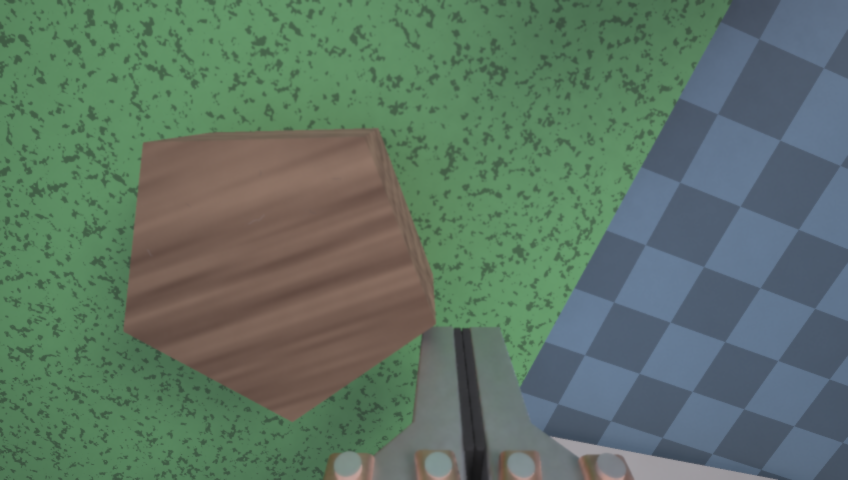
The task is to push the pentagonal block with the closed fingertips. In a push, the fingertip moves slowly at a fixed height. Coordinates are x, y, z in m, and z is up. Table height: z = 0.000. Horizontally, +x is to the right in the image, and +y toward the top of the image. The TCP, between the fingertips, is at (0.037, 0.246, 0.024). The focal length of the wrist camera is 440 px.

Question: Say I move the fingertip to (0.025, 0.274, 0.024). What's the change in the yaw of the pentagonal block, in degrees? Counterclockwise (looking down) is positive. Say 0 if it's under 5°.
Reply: 29

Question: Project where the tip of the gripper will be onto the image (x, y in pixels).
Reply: (408, 258)

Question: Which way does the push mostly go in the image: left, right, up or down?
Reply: up
